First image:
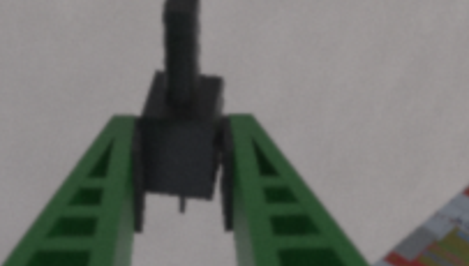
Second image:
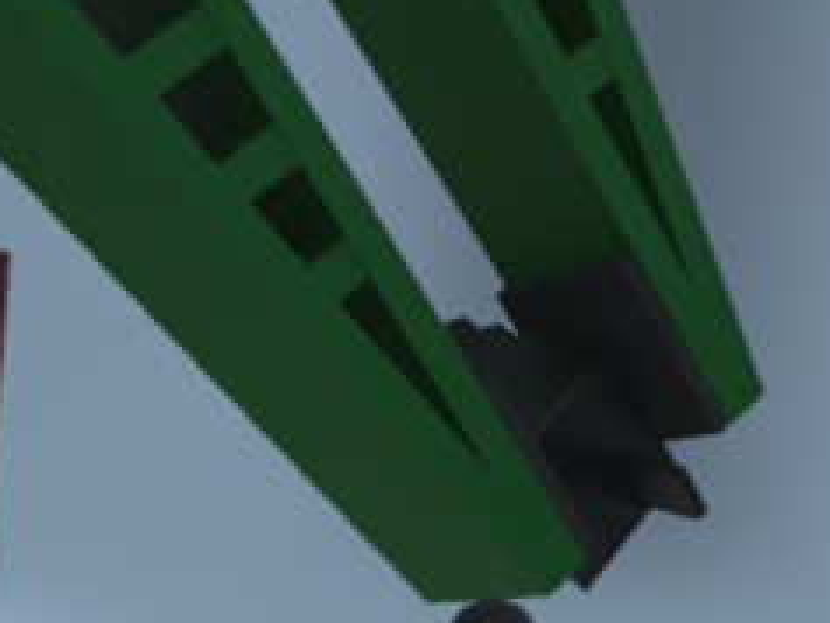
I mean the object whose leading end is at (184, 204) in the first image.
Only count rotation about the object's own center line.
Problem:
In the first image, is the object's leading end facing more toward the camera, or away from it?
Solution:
Away
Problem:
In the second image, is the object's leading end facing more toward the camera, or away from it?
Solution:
Toward
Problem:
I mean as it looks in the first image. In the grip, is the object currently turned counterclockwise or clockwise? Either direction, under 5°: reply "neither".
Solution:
Clockwise
